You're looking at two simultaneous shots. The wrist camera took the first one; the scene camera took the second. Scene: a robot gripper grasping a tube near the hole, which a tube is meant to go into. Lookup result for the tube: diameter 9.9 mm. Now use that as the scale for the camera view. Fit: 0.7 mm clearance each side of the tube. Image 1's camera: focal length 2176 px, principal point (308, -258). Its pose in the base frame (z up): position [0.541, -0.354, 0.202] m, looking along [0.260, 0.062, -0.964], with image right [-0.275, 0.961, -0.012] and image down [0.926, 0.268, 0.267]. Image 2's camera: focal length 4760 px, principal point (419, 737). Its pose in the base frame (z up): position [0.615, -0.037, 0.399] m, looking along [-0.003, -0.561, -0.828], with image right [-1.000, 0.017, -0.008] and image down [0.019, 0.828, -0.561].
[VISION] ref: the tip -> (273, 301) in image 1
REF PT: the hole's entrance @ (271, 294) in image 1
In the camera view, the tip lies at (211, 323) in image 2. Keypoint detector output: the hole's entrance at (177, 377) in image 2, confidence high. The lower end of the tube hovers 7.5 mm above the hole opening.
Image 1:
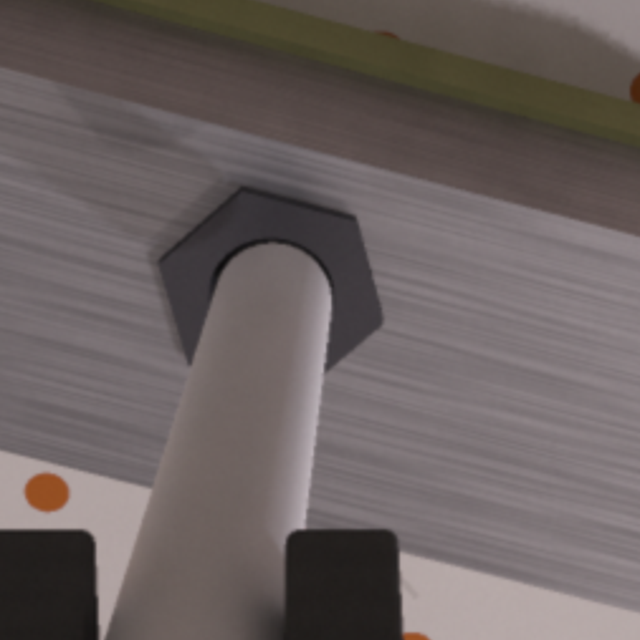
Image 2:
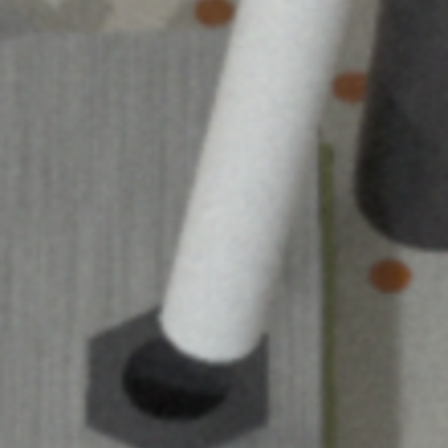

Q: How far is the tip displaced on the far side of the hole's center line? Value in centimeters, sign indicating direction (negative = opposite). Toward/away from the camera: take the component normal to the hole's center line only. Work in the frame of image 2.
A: 0.04
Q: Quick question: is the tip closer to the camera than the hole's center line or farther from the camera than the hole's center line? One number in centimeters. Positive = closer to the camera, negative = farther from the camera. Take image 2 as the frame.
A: -0.04
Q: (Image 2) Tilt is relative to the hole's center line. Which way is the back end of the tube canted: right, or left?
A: It's canted right.
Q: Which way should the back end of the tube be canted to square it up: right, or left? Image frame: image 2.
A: It should be canted left.
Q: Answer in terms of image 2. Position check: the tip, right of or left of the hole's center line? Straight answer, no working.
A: right
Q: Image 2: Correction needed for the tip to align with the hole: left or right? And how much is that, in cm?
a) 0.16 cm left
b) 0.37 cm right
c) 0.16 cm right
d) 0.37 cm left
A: d
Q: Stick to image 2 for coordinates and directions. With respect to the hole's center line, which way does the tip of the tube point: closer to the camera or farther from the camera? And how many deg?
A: closer, 5°
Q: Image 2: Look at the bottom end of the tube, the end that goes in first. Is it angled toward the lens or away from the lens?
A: toward
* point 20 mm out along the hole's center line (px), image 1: (264, 422)
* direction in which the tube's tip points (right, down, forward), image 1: [0.04, -0.02, 1.00]
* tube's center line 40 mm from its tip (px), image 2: (291, 21)
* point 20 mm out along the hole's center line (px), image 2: (167, 247)
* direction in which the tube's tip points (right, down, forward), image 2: [-0.22, 0.63, 0.75]
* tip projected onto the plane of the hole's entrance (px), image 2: (214, 371)
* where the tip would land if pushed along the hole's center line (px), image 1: (275, 257)
